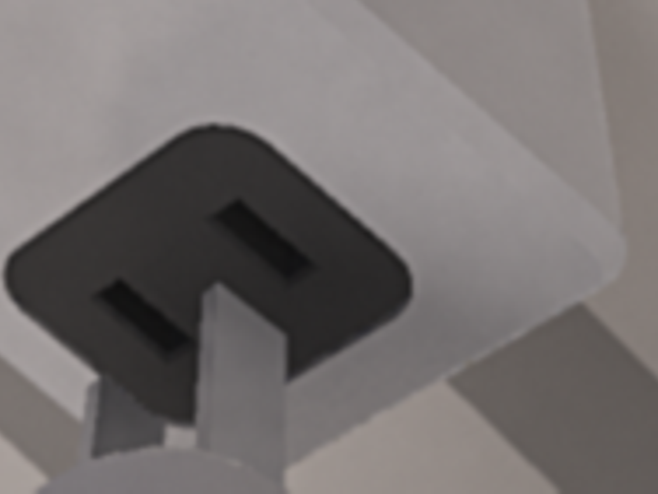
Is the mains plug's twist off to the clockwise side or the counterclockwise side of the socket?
counterclockwise

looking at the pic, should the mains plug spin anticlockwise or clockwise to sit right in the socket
clockwise

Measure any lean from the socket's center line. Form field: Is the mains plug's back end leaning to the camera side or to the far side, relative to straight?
The back end leans 3° to the camera side.

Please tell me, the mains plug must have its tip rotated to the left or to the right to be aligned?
To the right.

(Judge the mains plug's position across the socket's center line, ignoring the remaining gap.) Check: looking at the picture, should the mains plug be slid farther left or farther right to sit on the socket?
Farther right

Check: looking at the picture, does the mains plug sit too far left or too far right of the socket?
Too far left

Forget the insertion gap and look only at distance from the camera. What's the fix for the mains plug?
Move it toward the camera.
